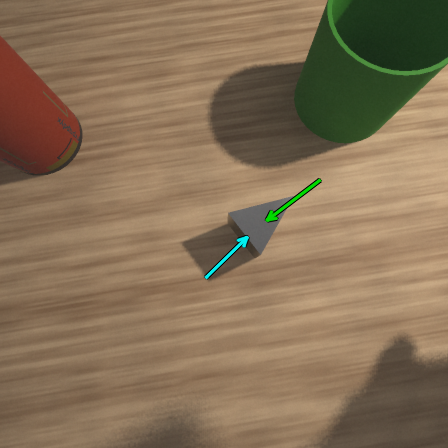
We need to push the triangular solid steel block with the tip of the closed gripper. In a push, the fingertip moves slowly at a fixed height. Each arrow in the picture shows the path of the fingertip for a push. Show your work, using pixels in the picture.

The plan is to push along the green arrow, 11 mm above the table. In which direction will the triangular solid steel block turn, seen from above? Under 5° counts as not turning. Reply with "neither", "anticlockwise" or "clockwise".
Center of mass: (257, 225)
Path: (319, 180) to (267, 219)
The line of the push goes through the center of mass.
That leaves almost no lever to turn it.
Answer: neither
